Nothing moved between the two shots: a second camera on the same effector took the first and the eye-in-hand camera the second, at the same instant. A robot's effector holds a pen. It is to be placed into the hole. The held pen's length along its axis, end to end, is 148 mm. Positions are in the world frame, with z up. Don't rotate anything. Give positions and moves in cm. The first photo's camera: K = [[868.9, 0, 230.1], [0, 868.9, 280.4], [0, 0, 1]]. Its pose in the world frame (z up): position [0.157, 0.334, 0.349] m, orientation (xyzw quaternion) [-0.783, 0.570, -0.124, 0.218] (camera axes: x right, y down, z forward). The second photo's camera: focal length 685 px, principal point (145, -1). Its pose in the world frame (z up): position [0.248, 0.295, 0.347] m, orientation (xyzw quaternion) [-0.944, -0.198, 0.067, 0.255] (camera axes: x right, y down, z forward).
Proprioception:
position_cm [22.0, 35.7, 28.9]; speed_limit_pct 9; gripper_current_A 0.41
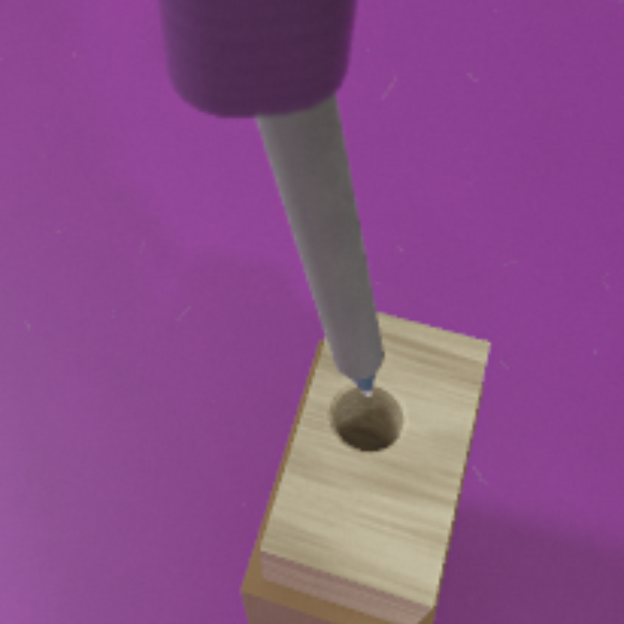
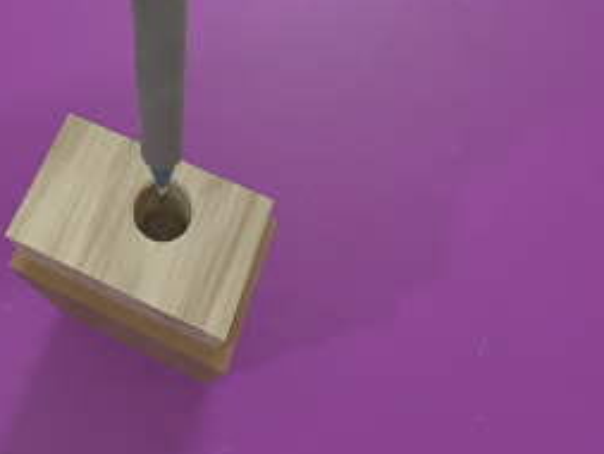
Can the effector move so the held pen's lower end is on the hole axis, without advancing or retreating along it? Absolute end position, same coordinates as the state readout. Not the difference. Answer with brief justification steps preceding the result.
Now at [22.0, 35.7, 28.9]
Move by [0.0, -0.1, 0.0]
x: 22.0 + 0.0 = 22.0
y: 35.7 - 0.1 = 35.6
z: 28.9 + 0.0 = 28.9
Answer: [22.0, 35.6, 28.9]
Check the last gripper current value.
0.41 A
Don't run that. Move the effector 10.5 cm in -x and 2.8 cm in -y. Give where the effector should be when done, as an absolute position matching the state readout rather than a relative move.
[11.5, 32.9, 28.9]
